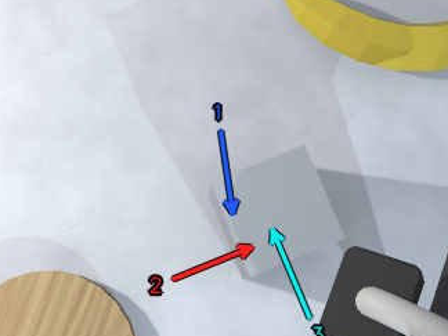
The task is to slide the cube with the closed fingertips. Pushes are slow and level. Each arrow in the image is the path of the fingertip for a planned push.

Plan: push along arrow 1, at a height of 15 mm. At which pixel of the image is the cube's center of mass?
(271, 215)

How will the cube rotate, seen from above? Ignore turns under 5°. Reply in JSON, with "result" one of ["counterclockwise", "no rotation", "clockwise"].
{"result": "counterclockwise"}
